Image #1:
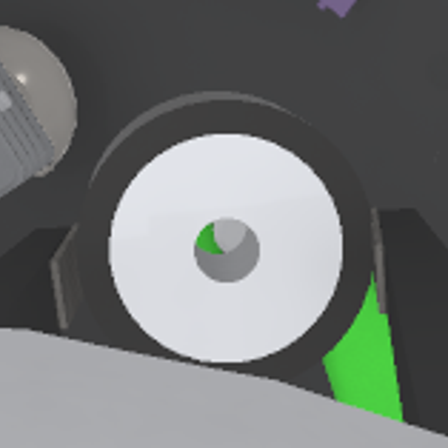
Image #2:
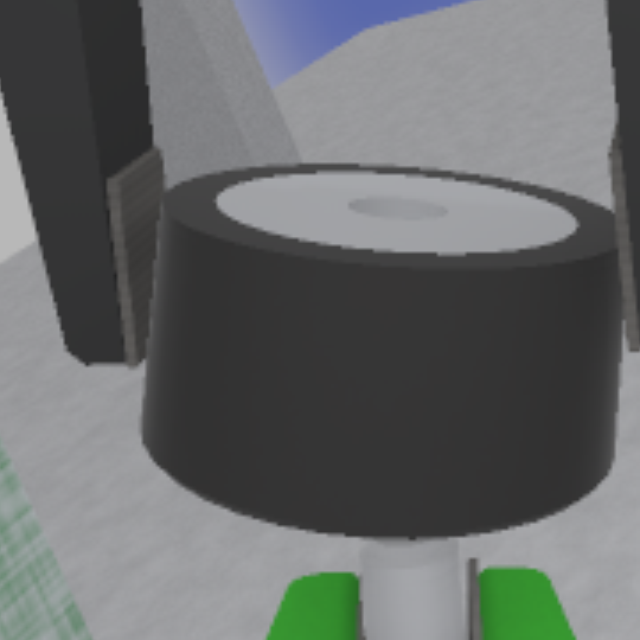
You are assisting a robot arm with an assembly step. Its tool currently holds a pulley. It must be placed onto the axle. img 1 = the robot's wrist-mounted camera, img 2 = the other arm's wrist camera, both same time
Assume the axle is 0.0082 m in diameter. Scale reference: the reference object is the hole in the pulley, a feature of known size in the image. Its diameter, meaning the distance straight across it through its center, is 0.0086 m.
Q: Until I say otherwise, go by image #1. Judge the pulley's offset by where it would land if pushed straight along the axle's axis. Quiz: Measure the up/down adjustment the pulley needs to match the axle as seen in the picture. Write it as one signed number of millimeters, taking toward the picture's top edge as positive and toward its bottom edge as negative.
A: -2.3 mm
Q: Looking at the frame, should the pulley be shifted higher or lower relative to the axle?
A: Lower
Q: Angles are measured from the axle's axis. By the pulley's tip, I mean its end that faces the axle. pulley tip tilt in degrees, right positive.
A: -9
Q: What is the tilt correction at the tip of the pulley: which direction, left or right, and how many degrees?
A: Right, 9°
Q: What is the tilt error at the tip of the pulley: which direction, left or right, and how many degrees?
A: Left, 9°
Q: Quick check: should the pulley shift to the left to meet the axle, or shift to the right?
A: It should shift to the right.
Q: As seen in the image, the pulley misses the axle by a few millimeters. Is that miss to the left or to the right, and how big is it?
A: To the left, 2.6 mm
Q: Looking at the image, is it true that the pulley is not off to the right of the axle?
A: Yes
